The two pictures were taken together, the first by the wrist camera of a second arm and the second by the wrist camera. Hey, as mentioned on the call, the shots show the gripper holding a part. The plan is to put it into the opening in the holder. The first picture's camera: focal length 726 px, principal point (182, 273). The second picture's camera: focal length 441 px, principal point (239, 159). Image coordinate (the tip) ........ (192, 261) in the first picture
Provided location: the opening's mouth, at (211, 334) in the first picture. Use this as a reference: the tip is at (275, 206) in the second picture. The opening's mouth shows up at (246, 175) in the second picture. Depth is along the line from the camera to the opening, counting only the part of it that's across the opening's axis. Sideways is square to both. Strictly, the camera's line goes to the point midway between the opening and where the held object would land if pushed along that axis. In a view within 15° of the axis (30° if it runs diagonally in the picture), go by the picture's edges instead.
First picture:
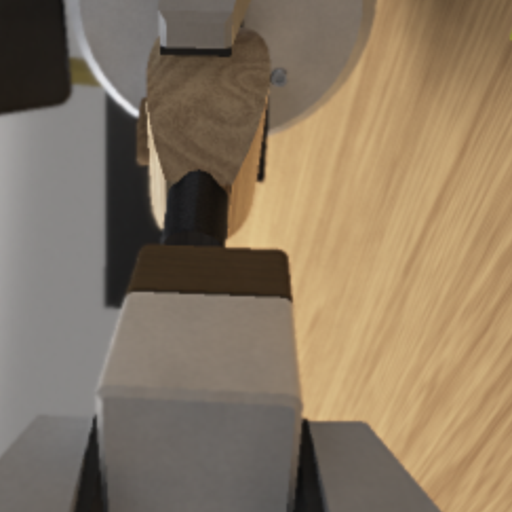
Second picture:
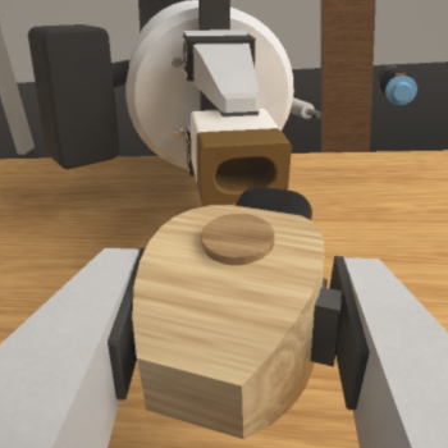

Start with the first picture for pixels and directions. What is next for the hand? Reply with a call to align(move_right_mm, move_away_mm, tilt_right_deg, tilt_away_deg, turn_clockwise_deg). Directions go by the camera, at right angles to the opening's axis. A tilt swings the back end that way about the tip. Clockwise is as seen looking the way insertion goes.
align(4.4, -2.3, 2, 29, 3)

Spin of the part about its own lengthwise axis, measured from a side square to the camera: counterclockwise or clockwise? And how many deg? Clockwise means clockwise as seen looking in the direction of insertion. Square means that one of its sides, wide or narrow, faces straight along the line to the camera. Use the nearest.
Clockwise, 3 deg
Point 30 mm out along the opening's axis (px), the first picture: (220, 242)
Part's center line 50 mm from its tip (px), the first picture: (212, 66)
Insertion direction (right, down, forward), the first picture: [-0.08, 0.47, -0.88]
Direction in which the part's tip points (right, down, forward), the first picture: [-0.09, 0.83, -0.55]
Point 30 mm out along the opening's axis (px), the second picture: (271, 233)
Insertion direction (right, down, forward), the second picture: [-0.19, -0.43, 0.88]
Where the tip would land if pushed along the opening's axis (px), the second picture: (252, 161)
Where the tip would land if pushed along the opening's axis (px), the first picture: (179, 344)

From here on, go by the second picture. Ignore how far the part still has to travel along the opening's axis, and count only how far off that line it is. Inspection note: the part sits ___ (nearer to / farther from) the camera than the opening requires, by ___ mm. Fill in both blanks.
Nearer to, 3.4 mm
